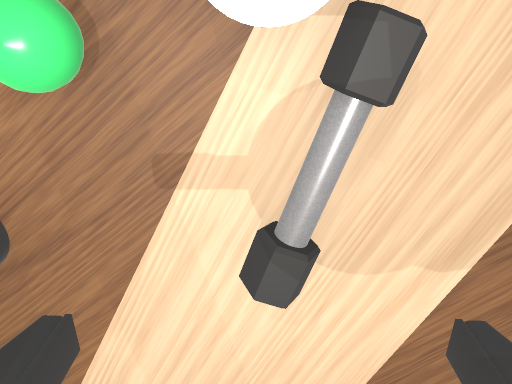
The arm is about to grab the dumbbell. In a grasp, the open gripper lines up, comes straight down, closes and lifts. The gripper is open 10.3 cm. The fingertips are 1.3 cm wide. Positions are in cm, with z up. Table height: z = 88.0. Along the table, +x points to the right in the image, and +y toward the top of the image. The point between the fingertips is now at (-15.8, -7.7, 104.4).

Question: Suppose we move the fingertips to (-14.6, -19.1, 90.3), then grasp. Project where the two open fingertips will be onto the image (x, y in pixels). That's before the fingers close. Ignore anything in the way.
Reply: (209, 311) and (349, 313)

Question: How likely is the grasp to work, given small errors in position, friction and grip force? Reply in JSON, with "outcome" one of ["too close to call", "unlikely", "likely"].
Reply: {"outcome": "unlikely"}

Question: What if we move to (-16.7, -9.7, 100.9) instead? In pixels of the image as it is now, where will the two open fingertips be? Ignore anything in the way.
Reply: (104, 306) and (373, 309)

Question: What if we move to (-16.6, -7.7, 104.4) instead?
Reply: (49, 331) and (421, 336)

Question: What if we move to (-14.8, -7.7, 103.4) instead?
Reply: (124, 308) and (469, 313)
